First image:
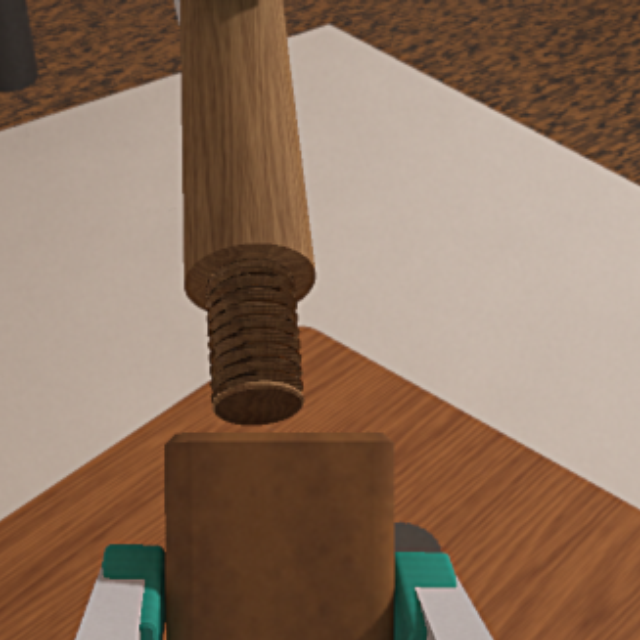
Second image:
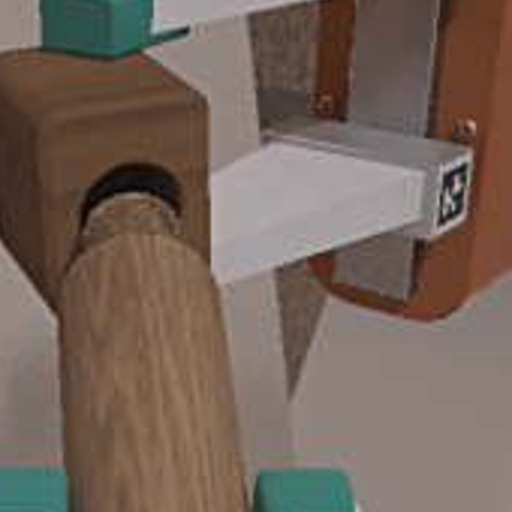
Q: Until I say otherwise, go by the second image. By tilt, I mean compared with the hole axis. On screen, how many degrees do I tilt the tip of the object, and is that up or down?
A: 2.6°, down

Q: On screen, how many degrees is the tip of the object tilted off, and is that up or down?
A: 2.6°, up

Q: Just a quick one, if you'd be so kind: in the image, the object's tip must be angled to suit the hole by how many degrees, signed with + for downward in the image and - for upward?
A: +2.6°

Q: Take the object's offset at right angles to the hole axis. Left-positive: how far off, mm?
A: 1.9 mm

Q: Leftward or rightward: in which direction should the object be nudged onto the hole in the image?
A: Rightward

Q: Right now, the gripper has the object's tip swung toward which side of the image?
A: Right

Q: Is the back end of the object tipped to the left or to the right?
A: left

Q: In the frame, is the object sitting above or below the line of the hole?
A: Below

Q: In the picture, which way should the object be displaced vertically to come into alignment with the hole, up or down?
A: Up
